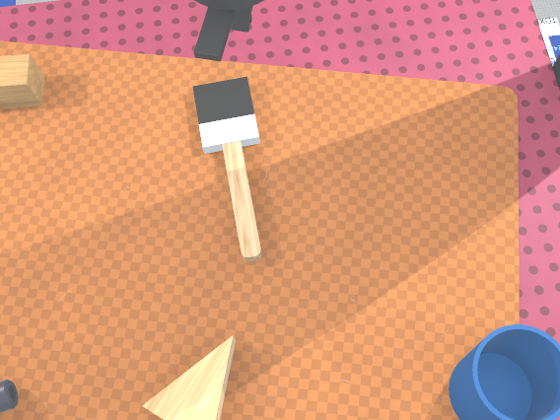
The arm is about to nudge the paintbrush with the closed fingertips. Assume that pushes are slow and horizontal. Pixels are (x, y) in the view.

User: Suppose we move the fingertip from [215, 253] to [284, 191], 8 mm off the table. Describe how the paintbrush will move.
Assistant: It slides, and turns counterclockwise by about 30° (seen from above).
